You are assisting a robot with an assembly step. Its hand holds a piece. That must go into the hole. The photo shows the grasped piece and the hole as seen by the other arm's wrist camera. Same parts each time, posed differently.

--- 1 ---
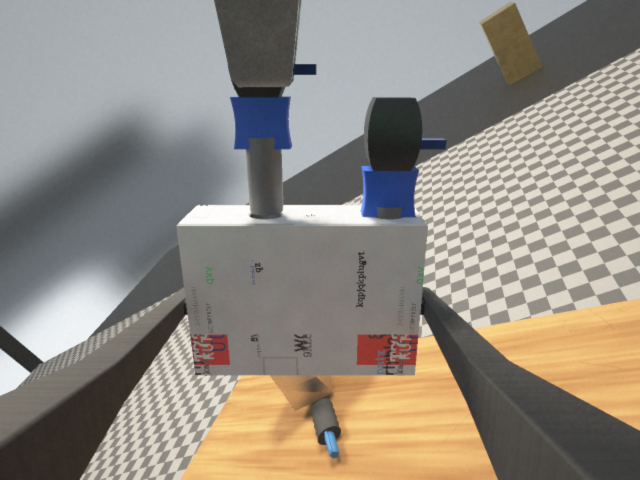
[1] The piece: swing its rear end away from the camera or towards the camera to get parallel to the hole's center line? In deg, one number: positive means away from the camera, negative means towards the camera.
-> 0.1
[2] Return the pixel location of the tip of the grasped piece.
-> (266, 210)
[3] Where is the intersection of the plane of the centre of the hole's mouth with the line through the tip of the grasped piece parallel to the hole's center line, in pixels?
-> (266, 213)

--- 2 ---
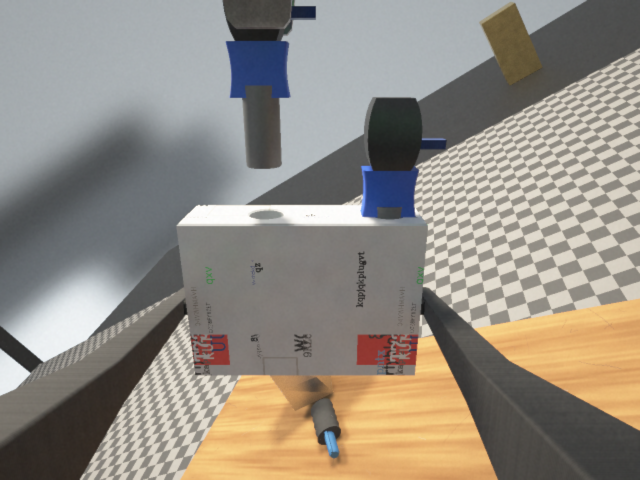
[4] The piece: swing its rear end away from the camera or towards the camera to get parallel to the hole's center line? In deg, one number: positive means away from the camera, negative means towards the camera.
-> 0.0
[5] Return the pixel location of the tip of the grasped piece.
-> (264, 166)
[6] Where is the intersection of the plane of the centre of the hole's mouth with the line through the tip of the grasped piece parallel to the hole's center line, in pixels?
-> (266, 213)
